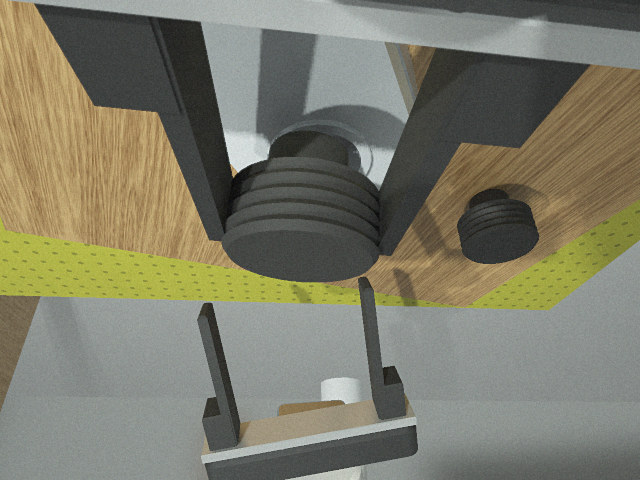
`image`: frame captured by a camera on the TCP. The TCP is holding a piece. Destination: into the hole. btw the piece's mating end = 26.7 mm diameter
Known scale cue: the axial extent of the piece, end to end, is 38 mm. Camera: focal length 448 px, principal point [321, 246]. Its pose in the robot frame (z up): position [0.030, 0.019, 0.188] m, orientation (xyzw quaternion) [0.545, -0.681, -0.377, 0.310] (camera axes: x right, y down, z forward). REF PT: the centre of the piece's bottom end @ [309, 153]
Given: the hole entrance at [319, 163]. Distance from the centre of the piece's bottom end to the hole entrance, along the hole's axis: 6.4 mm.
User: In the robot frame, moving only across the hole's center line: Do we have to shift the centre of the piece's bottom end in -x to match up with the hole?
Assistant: yes
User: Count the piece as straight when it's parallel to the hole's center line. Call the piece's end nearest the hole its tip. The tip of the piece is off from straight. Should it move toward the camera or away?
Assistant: away
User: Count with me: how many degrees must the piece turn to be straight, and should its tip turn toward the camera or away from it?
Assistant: 9 degrees, away from the camera.
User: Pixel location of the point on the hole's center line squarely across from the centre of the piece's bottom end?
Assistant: [319, 176]
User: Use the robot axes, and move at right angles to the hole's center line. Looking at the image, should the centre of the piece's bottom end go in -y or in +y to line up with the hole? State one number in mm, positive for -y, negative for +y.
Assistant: +0.9
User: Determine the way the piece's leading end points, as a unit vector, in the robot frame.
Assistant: [0.14, -0.11, -0.98]
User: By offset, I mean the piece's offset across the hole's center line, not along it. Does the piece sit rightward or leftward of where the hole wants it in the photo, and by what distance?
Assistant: Leftward, 3.6 mm
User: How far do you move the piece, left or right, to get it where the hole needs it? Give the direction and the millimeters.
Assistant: 3.6 mm right
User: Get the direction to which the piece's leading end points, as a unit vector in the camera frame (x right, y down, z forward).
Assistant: [0.06, -0.92, 0.38]
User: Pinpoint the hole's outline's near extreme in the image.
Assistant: [319, 132]
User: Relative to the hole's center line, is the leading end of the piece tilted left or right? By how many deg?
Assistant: 4° right
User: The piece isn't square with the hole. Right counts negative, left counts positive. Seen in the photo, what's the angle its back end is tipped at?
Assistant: 4°
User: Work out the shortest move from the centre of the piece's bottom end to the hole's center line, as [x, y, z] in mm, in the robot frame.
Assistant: [-12.2, -0.9, 0.0]
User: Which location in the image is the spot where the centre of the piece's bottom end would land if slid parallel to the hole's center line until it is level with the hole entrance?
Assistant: [309, 139]
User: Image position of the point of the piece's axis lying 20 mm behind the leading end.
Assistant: [304, 206]
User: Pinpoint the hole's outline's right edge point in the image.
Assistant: [360, 163]
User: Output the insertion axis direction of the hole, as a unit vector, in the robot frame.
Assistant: [0.00, 0.00, -1.00]
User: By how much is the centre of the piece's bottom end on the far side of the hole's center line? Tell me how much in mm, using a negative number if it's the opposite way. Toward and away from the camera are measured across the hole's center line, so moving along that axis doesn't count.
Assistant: -11.7
